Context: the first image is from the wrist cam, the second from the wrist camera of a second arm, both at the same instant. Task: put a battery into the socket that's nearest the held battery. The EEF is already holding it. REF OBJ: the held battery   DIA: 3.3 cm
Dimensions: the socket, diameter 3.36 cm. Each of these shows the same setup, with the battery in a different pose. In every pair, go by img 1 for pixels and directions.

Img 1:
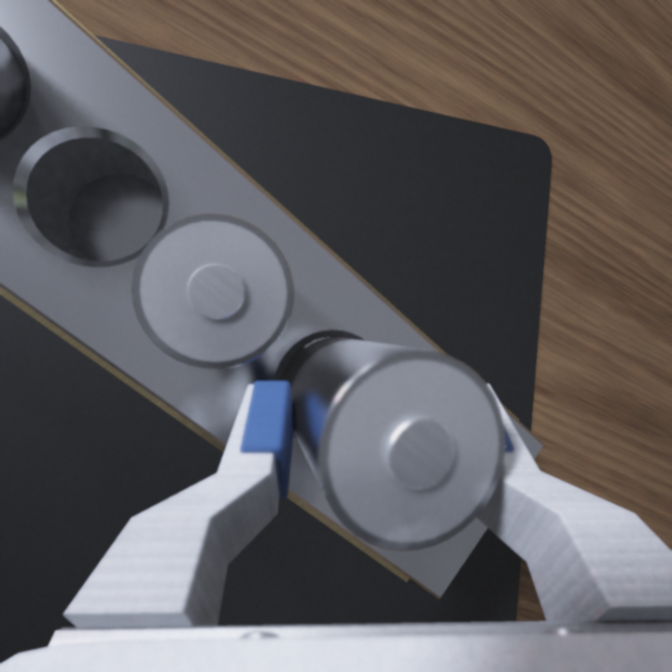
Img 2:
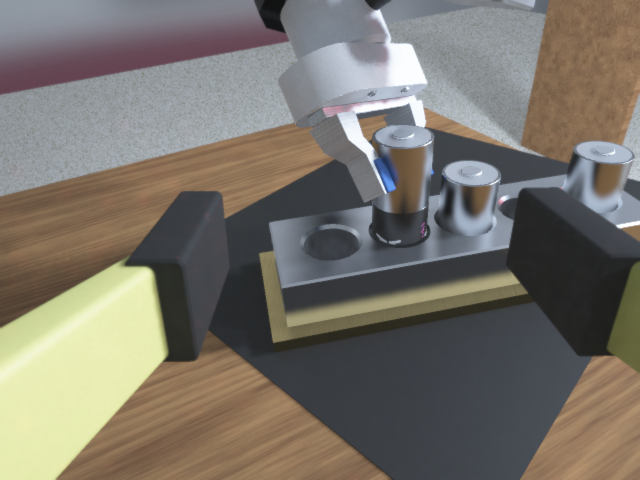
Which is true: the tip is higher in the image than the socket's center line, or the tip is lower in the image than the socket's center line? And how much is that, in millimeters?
0 mm
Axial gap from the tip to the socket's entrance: 0 mm

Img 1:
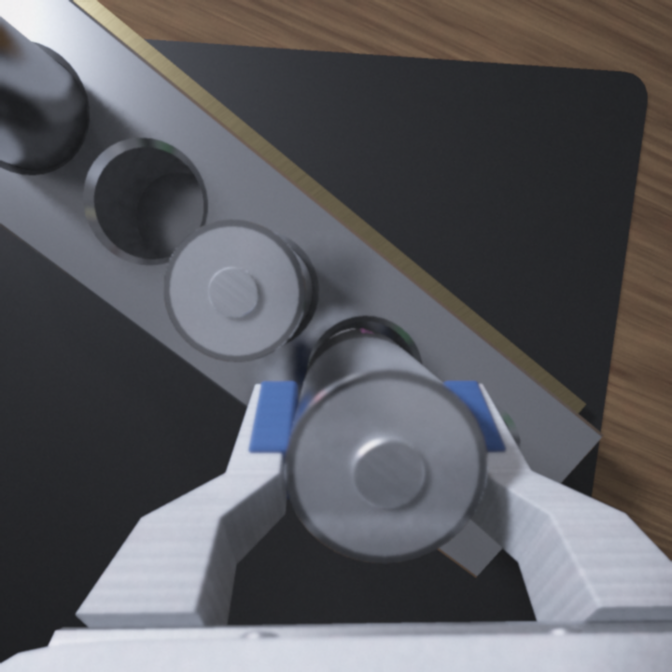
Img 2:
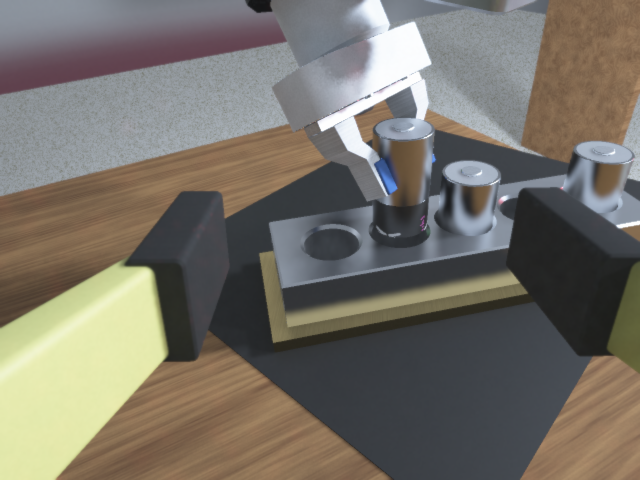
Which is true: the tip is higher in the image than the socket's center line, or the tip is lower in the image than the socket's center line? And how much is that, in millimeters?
1 mm lower
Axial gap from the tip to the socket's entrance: 3 mm

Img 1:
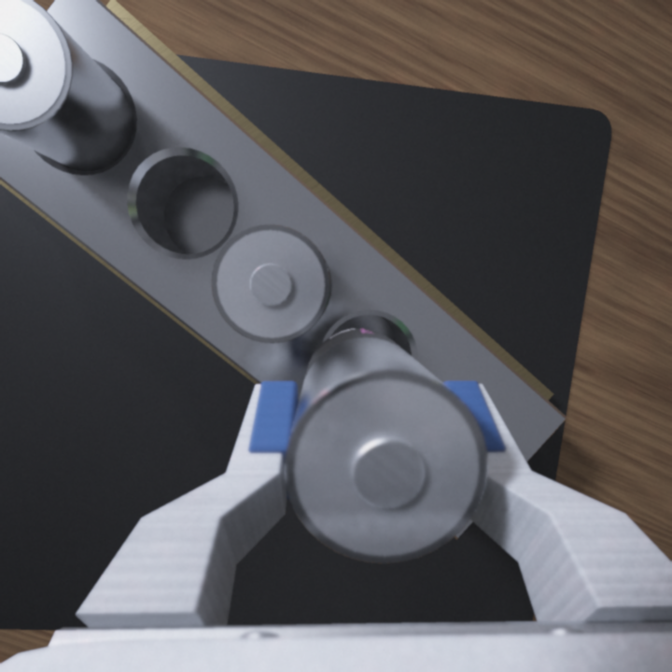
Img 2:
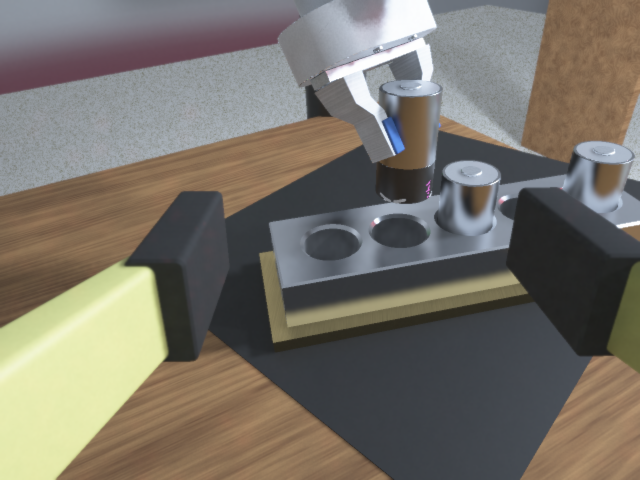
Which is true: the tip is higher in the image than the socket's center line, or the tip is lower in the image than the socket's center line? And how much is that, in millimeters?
2 mm lower
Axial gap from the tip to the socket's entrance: 23 mm

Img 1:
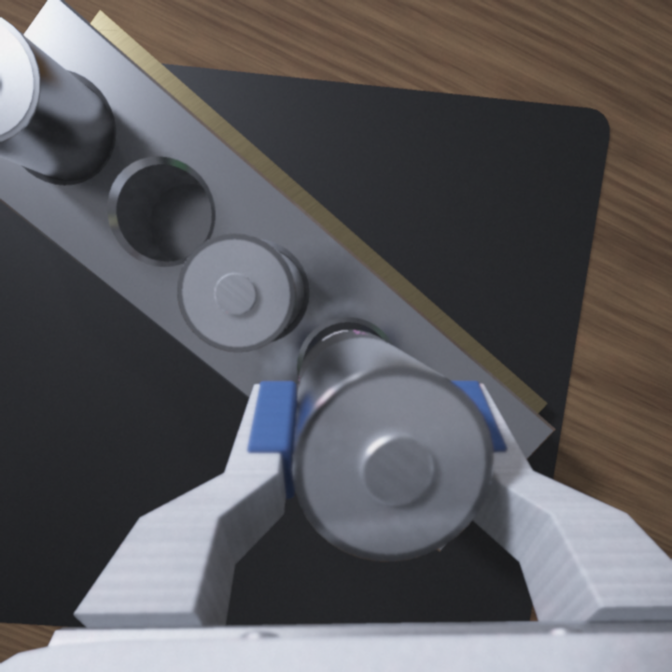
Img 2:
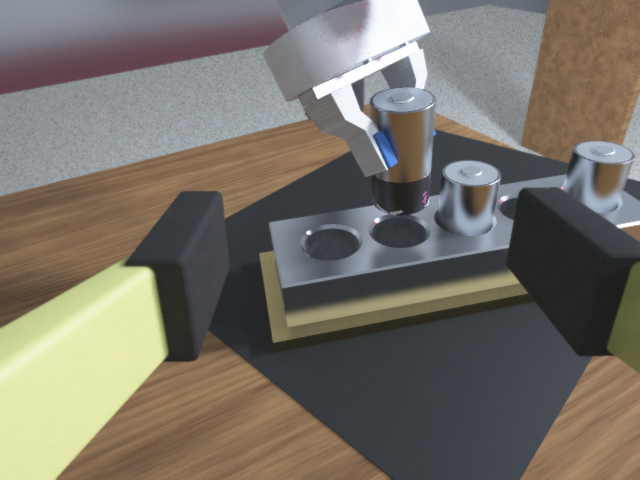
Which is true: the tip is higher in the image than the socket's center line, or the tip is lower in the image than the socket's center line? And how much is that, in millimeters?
0 mm
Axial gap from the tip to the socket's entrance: 22 mm
